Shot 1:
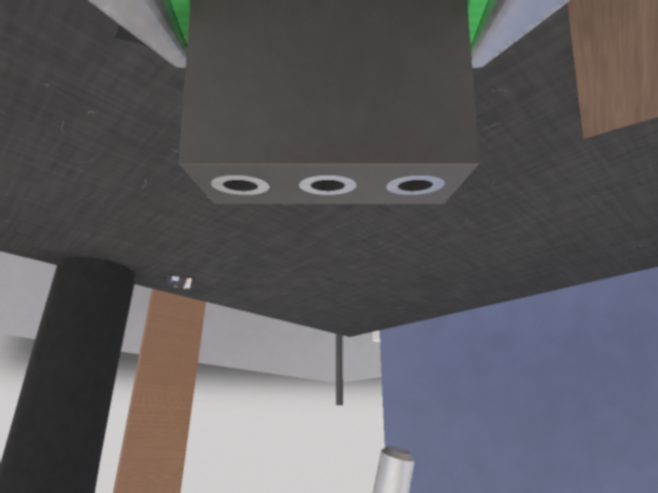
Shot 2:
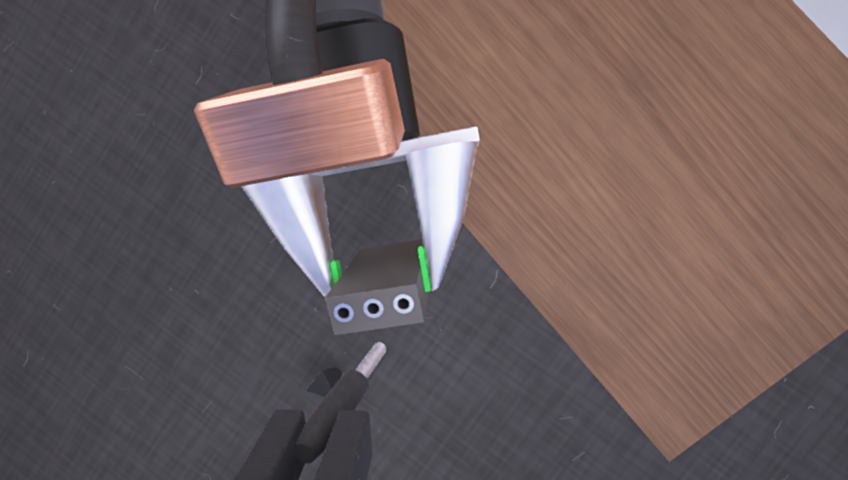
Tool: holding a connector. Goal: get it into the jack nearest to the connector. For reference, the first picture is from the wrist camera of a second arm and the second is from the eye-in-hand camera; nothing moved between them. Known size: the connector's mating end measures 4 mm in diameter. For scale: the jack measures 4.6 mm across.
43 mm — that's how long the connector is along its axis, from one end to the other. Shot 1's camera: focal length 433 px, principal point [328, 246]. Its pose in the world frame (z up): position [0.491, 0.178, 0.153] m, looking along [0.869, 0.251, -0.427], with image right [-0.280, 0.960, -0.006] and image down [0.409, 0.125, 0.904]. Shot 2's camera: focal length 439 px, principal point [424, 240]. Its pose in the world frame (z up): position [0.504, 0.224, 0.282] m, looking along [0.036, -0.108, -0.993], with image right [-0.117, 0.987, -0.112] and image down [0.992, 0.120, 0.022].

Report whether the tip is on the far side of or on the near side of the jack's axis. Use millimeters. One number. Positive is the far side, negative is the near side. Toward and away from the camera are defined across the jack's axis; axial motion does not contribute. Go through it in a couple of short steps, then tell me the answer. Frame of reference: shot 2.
Shot 2: tip at [380, 347], jack at [403, 303]
Shot 1: tip at [398, 449], jack at [415, 185]
Let g be the gap along the axis, d the offset away from shot 2's camera, and s the offset to the right in shot 2
s ≈ -3.1 mm
In shot 2 it looks 14.2 mm out along the axis: 0.41 g + 0.91 d + 0.02 s = 14.2
In shot 1 it looks 30.5 mm out along the axis: 0.94 g + 0.26 d + 0.21 s = 30.5
Solving: g = 32.9 mm, d = 0.8 mm
=> 0.8

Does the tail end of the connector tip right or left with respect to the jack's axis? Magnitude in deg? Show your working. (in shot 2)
Tip at [380, 347]
30 mm back along its center line: [333, 412]
If it were straight, that would be at [360, 409]
The difference has a component of 25.0 px left
At about 4.22 px/mm, that's 25.0 / 4.22 = 5.9 mm
Its tail end leans asin(5.9 / 30) = 11° that way, so its tip points right
=> 11 deg left

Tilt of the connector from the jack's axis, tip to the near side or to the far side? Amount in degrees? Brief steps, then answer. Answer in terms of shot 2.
Tip at [380, 347]
30 mm back along its center line: [333, 412]
If it were straight, that would be at [360, 409]
The difference has a component of 12.3 px to the far side
At about 3.6 px/mm, that's 12.3 / 3.6 = 3.4 mm
Its tail end leans asin(3.4 / 30) = 7° that way, so its tip points to the near side
=> 7 deg to the near side

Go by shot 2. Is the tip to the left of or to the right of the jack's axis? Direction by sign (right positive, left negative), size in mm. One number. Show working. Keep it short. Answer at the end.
Tip at [380, 347], jack at [403, 303]
Gap along the axis ≈ 32.7 mm
Pushed straight in, it lands at [394, 304]
Its miss has a component of 8.4 px left
Scale that way ≈ 2.68 px/mm
Offset = 8.4 / 2.68 = 3.1 mm
=> -3.1
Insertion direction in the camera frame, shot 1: [0.00, -0.98, 0.20]
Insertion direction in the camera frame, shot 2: [0.06, -0.26, 0.96]
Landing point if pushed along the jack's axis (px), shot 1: [390, 184]
